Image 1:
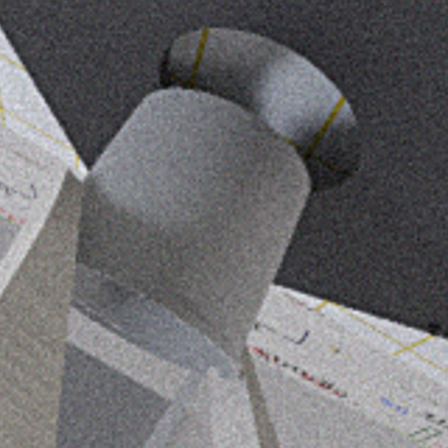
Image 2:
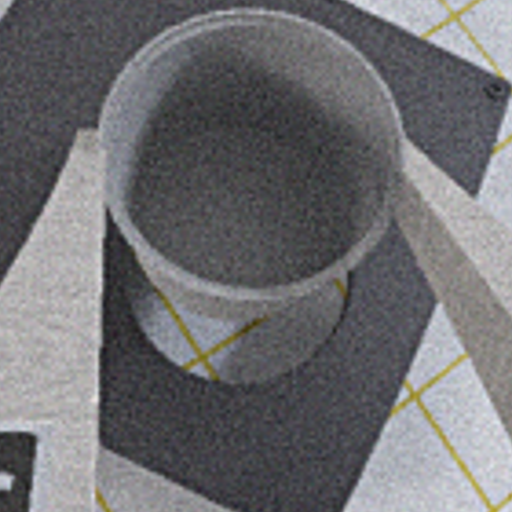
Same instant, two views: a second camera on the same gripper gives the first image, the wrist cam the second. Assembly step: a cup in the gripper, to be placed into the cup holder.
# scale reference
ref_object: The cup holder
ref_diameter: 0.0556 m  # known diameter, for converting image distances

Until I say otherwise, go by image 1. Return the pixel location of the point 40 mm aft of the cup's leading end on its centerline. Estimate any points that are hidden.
(145, 287)
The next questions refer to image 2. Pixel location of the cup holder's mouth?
(242, 269)
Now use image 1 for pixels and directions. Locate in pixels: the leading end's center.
(221, 154)
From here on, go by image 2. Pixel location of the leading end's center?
(234, 219)
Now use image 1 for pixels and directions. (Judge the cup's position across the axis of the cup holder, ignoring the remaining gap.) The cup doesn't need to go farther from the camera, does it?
No, it doesn't.
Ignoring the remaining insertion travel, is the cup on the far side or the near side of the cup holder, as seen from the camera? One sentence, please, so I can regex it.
It is on the far side.
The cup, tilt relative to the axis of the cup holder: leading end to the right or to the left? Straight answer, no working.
Left
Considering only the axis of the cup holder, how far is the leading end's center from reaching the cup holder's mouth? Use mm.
7.9 mm
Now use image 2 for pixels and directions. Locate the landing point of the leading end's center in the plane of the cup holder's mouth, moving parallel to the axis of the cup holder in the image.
(229, 226)
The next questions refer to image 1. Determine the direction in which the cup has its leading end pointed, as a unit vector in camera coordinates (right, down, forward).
[0.48, -0.81, 0.35]
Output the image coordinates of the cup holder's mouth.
(255, 117)
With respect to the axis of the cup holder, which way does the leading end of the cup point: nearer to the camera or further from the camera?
Nearer
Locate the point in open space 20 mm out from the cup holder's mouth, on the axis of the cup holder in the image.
(218, 176)
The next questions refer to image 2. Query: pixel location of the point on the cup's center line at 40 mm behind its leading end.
(249, 161)
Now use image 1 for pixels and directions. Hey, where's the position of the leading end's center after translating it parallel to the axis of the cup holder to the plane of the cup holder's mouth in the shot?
(234, 133)
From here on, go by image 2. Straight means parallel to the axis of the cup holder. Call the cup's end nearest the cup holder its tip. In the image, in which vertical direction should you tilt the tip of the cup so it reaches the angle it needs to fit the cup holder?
Up
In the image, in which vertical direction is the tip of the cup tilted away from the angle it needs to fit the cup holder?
Down
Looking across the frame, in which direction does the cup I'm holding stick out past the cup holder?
To the left.
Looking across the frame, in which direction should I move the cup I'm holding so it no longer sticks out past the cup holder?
To the right.
